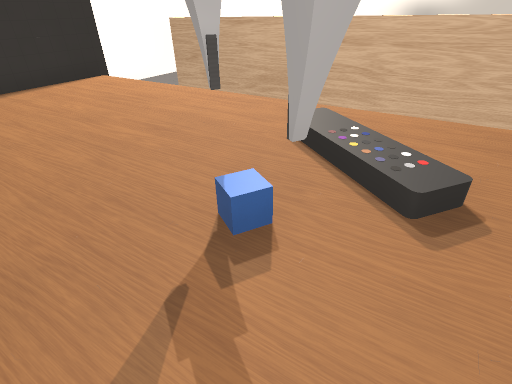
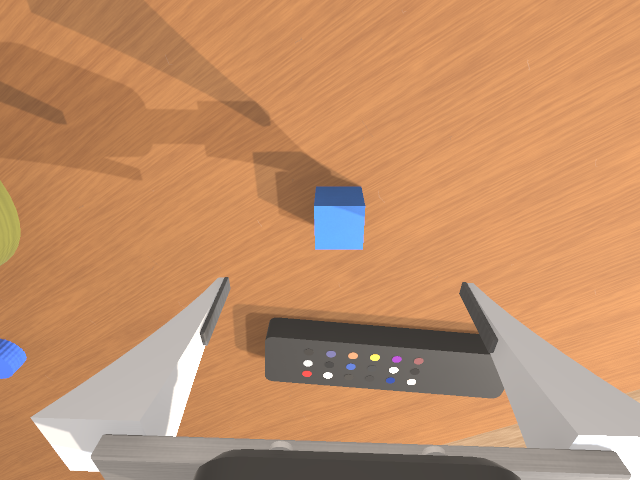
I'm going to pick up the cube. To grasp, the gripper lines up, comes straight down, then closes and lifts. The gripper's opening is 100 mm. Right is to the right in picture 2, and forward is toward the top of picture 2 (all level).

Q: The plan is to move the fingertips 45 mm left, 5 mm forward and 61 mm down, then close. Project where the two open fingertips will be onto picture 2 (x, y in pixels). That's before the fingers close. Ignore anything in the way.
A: (180, 210) and (350, 212)

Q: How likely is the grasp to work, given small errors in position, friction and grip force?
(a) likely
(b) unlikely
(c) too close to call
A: b
